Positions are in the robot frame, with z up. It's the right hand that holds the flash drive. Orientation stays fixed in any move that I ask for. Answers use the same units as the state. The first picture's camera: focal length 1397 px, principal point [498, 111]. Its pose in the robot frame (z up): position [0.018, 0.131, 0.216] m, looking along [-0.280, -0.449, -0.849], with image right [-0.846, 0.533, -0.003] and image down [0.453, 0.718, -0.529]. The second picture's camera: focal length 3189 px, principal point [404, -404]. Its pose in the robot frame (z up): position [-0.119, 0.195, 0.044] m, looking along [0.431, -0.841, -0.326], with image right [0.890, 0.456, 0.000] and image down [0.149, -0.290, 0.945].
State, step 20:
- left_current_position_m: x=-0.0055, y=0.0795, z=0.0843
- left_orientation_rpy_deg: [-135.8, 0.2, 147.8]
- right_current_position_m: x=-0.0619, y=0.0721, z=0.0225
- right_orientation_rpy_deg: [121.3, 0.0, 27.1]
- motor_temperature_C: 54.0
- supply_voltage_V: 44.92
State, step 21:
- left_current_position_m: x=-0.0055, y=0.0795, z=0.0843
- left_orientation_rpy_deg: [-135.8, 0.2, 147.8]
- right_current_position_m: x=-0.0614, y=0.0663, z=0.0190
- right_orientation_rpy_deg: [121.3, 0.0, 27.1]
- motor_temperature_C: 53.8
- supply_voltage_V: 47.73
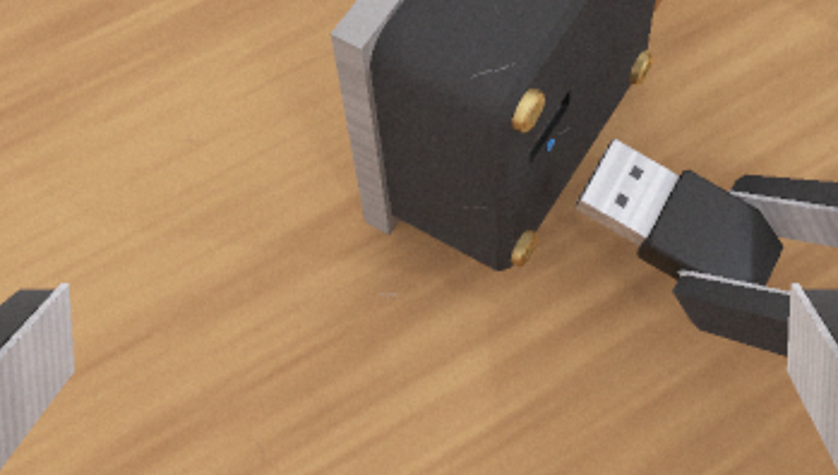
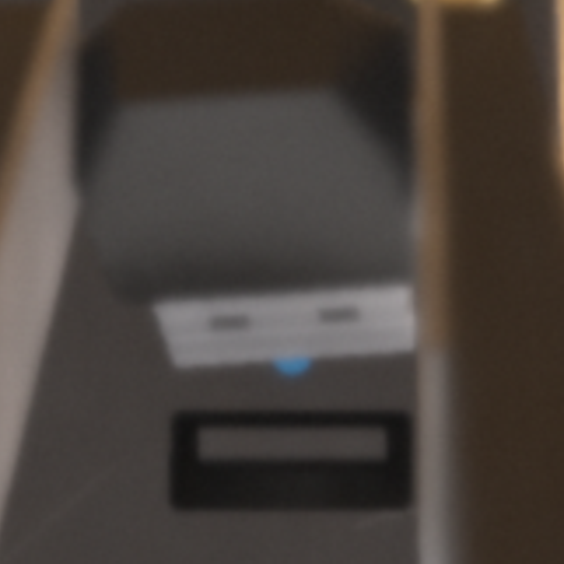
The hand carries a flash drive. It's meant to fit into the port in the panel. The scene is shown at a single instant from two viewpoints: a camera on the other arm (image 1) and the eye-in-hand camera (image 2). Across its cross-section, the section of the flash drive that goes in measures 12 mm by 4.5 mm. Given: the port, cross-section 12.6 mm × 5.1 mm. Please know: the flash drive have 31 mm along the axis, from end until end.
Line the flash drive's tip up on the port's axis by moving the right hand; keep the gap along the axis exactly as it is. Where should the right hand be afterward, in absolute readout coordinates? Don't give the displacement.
x=-0.0617, y=0.0661, z=0.0254
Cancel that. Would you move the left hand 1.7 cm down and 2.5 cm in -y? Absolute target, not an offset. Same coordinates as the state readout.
x=-0.0055, y=0.0545, z=0.0673
